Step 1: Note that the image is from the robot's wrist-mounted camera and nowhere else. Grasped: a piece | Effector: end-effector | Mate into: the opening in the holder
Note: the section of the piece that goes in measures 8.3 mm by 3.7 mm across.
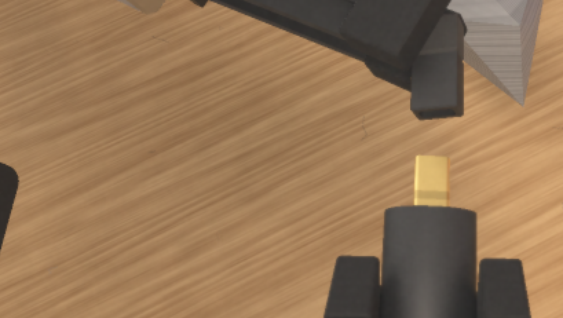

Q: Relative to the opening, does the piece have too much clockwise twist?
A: Yes.
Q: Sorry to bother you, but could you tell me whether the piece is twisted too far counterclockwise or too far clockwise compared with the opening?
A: Clockwise
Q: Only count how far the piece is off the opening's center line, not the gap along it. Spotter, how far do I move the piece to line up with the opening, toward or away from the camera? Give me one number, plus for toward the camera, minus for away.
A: +3.3 mm
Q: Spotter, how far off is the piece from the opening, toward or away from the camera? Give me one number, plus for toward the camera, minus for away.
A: -3.3 mm
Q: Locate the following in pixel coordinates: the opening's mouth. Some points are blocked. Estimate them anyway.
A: (437, 113)
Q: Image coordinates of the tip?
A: (432, 158)
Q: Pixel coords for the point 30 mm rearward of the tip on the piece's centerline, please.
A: (429, 284)
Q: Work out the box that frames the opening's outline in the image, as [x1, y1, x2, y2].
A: [417, 108, 456, 118]
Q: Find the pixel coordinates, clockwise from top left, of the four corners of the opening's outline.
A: (417, 112), (452, 108), (456, 115), (422, 118)
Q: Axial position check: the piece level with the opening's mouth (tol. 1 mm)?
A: no
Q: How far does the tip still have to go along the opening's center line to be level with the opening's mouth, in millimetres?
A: 10.3 mm
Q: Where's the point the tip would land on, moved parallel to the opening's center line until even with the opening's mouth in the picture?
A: (433, 118)
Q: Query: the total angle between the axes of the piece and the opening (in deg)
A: 1°
